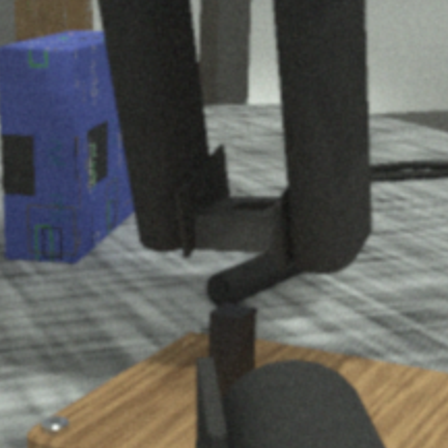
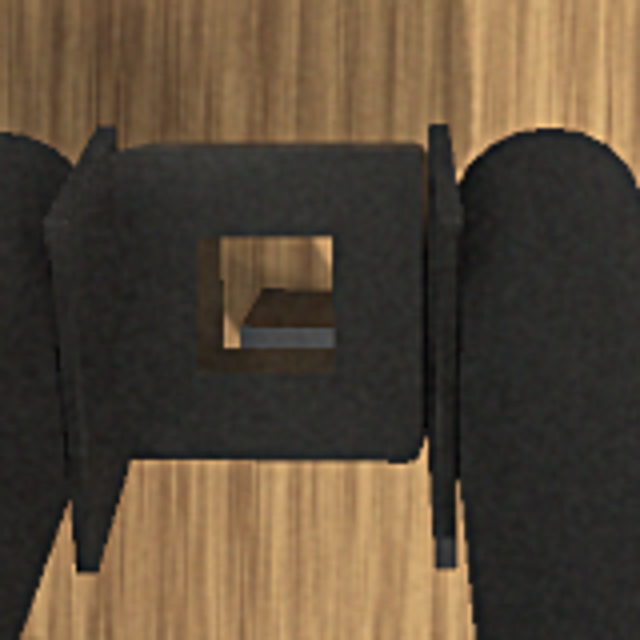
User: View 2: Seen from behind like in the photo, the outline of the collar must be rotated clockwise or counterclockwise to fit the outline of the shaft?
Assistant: clockwise
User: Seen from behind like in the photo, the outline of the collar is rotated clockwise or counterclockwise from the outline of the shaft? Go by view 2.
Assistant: counterclockwise
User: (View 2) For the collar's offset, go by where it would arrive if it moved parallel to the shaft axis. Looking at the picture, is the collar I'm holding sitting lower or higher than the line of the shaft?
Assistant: higher
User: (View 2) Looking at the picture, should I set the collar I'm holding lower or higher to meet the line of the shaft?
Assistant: lower
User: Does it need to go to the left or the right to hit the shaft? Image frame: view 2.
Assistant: left
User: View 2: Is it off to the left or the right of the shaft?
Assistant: right
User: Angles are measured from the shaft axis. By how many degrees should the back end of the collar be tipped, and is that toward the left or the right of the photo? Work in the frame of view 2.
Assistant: 5°, toward the right.
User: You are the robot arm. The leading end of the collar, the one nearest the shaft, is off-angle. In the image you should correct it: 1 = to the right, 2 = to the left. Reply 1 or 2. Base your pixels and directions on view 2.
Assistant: 2
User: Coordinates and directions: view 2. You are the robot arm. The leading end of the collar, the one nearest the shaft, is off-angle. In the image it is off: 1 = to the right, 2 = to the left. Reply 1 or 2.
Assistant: 1
